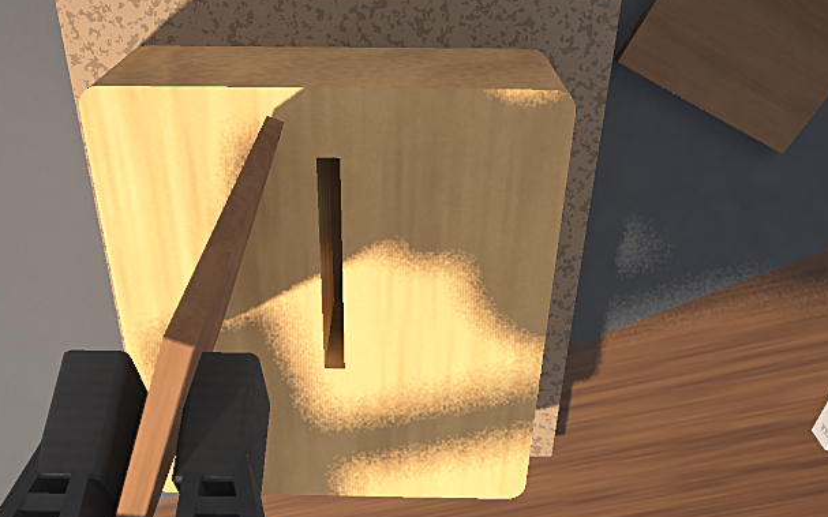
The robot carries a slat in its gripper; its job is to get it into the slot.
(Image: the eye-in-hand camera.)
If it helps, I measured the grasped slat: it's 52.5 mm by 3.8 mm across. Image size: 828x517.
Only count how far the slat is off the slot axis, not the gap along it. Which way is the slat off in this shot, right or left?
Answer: It's off to the left.
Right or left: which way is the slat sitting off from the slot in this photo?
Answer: left
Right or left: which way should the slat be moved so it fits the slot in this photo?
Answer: right
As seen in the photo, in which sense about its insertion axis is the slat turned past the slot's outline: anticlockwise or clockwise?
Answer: clockwise
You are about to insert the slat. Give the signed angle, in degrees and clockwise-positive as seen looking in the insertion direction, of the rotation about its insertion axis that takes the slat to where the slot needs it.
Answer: -20°
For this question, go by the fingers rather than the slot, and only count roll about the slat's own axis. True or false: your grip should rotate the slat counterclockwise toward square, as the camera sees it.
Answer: True
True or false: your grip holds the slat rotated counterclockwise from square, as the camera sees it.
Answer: False
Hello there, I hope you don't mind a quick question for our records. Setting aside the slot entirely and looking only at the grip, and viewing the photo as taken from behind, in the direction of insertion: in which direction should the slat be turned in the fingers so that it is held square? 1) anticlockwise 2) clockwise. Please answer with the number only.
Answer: 1
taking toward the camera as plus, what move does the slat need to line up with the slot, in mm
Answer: -5 mm
